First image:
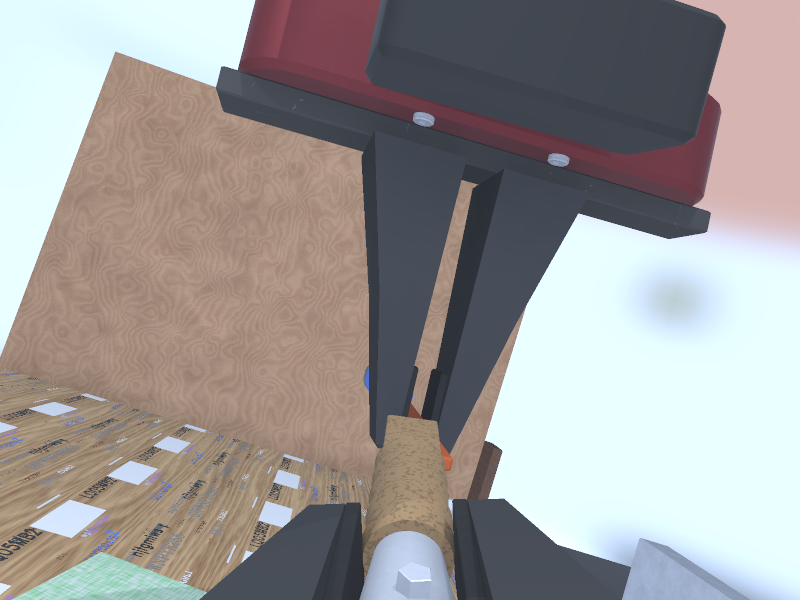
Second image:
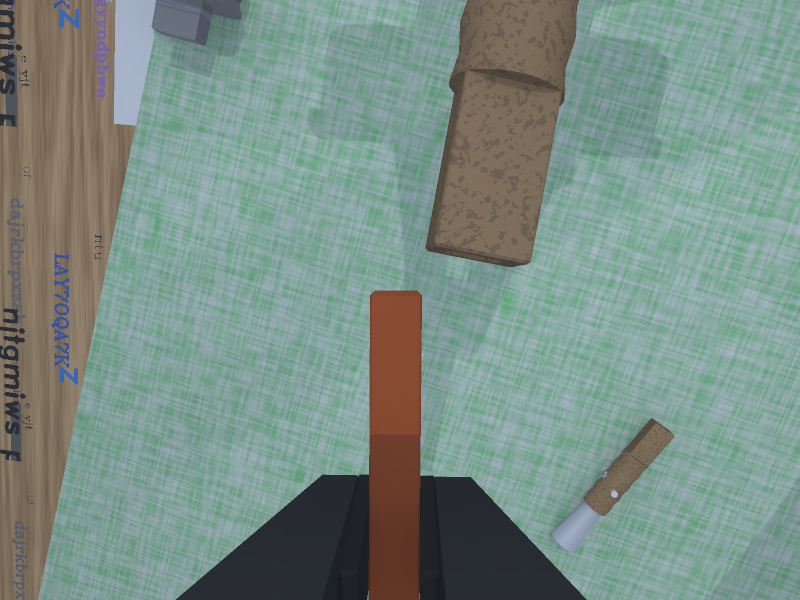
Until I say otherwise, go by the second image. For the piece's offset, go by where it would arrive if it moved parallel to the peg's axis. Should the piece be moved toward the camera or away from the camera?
away from the camera
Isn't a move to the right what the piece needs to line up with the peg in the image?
No
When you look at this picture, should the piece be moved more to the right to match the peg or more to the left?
left
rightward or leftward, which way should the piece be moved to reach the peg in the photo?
leftward
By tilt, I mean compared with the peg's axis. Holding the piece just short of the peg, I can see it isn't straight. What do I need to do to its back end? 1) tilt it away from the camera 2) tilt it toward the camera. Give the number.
2
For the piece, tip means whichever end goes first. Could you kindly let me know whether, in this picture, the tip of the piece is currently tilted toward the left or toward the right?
The tip is tilted toward the left.
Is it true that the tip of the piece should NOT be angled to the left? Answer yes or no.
yes
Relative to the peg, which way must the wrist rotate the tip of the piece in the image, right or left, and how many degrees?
Right, 10 degrees
